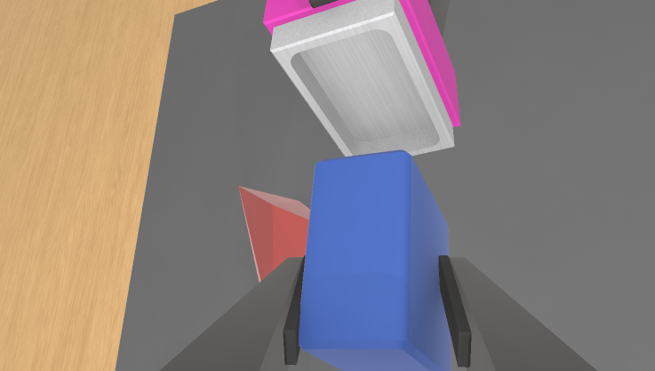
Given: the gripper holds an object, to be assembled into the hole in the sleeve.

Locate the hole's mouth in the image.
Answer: (370, 104)
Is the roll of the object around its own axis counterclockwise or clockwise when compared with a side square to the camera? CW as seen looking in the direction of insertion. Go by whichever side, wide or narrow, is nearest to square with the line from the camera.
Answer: counterclockwise
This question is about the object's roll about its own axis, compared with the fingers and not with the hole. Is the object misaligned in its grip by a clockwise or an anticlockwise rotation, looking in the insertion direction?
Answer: Anticlockwise
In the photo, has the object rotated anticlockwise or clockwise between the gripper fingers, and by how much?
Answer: It has rotated 18° anticlockwise between the fingers.
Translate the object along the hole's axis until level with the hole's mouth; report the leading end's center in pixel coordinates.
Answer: (386, 127)
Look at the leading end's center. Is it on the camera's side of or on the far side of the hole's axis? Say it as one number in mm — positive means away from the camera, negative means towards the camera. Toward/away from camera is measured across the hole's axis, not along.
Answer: 7
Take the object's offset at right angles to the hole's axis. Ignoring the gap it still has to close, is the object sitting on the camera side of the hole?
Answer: No
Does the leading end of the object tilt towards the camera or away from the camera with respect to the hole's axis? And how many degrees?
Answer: 7° towards
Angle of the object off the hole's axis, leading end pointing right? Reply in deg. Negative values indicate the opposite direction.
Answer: 2
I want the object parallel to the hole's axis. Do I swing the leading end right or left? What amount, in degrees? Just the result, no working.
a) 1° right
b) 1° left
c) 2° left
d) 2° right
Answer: c
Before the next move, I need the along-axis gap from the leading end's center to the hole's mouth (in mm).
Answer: 16
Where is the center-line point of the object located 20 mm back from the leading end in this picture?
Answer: (383, 299)
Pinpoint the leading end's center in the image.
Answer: (387, 193)
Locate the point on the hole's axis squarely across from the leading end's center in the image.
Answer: (369, 171)
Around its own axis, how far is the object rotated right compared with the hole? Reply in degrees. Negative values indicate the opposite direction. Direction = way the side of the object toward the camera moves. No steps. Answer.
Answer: 3
